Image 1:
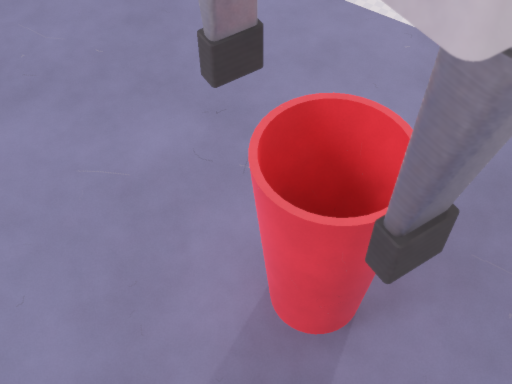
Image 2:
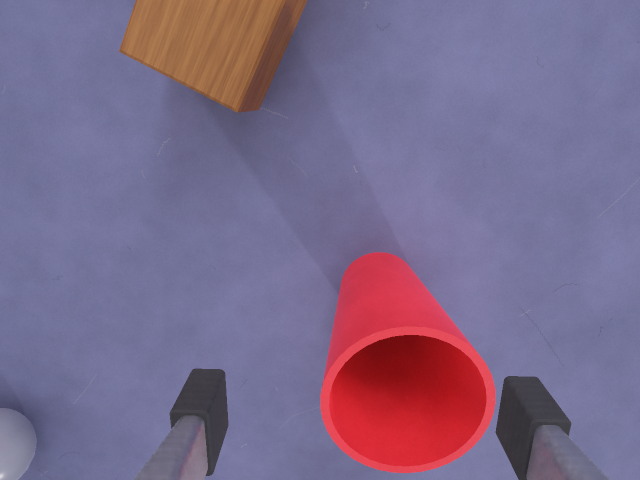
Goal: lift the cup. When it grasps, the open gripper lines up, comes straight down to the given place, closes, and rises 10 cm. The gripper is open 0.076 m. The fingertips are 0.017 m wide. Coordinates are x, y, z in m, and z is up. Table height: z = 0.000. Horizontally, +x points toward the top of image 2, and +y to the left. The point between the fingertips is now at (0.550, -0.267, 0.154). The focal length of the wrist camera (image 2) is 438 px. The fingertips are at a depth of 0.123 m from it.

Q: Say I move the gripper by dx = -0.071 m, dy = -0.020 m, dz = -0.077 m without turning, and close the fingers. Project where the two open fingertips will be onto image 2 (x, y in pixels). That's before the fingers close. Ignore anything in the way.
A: (311, 418) and (465, 422)

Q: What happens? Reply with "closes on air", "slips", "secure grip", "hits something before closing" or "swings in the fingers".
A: slips
